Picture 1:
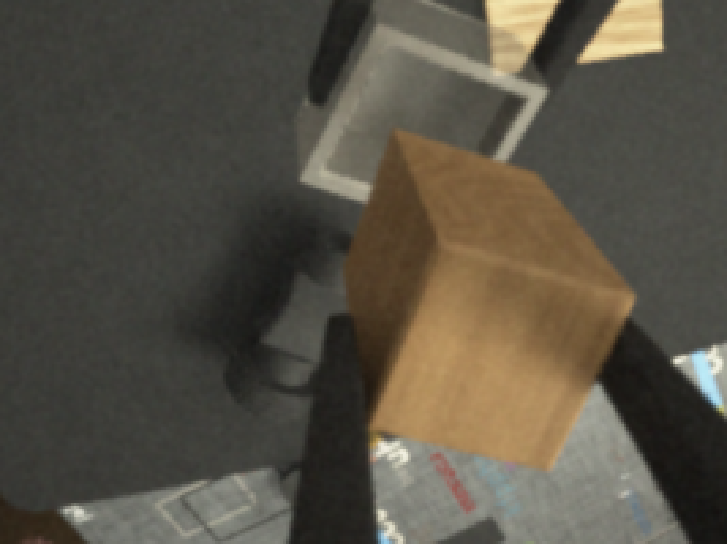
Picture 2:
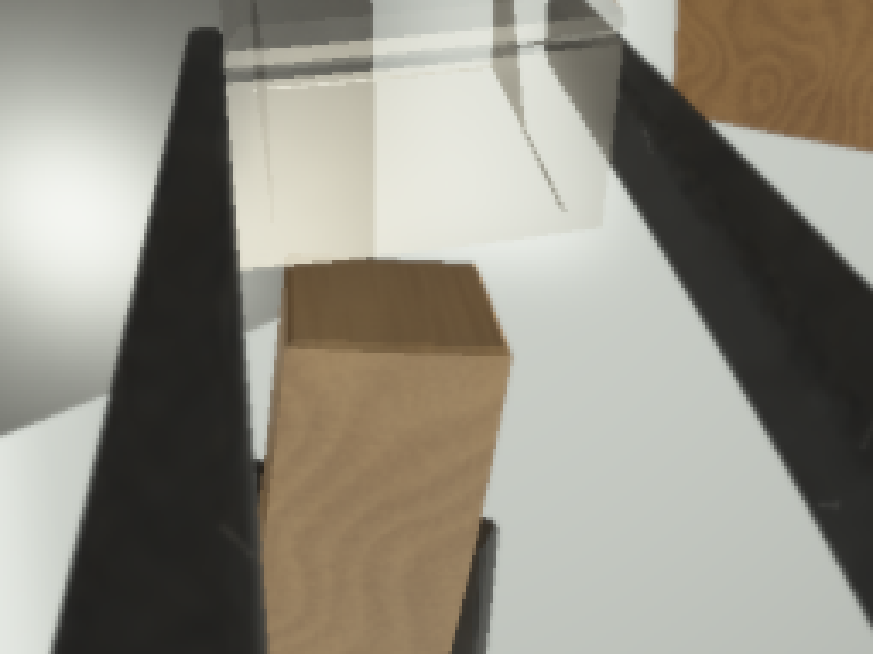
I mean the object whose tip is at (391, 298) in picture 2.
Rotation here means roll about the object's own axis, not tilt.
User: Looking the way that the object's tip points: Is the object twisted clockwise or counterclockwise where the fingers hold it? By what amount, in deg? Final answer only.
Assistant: 23 degrees clockwise
